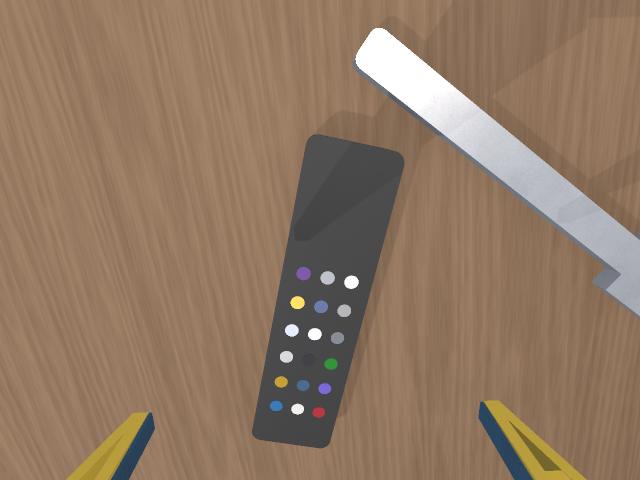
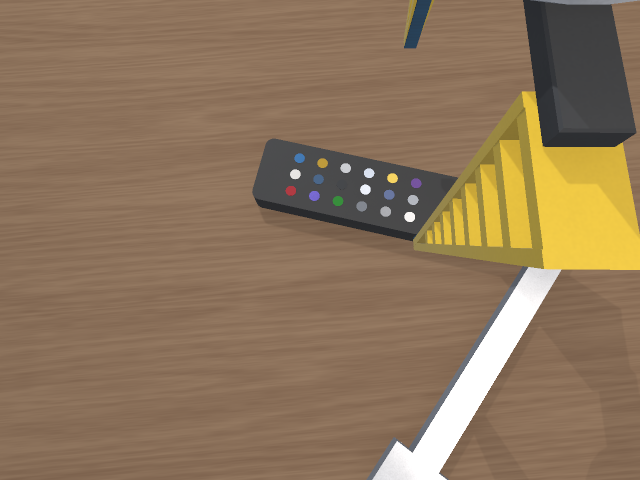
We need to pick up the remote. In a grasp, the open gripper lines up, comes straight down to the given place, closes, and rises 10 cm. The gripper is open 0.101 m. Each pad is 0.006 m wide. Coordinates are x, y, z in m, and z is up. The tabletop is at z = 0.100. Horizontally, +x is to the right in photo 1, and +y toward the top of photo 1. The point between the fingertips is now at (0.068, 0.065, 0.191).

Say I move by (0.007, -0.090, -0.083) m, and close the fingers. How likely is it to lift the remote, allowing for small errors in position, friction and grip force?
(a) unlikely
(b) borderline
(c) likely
a

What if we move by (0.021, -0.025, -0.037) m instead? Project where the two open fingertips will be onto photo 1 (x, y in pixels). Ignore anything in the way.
(248, 399) and (481, 391)

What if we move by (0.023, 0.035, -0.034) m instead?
(241, 271) and (510, 264)
